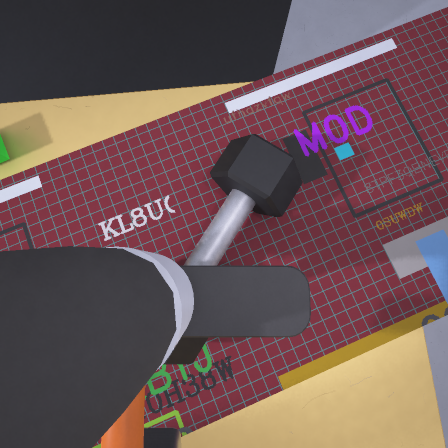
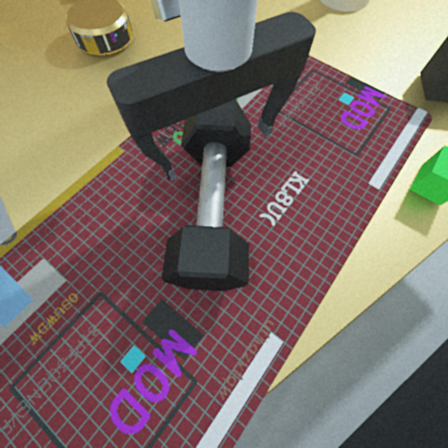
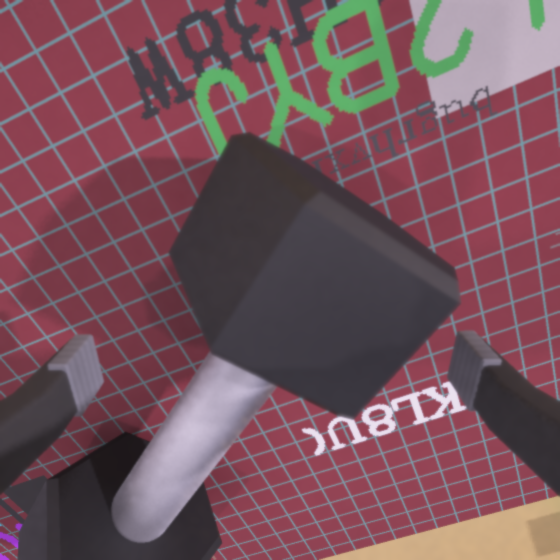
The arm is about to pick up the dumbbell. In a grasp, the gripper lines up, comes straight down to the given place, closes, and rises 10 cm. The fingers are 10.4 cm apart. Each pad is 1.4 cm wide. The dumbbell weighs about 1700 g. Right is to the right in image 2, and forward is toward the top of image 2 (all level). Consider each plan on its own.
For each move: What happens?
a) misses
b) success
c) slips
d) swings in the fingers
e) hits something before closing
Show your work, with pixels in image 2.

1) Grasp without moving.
Open fingertips: (172, 172) and (261, 132)
Their height above the table: 3.9 cm
Way in: clear.
The fingers overlap it by 2.6 cm from their tips.
They meet a corner or a slope.
That's too steep for friction to hold.
Answer: c

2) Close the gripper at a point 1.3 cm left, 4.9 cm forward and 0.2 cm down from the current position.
Open fingertips: (164, 134) and (247, 100)
Their height above the table: 3.6 cm
Way in: clear.
The fingers overlap it by 2.8 cm from their tips.
They meet a corner or a slope.
That's too steep for friction to hold.
Answer: c
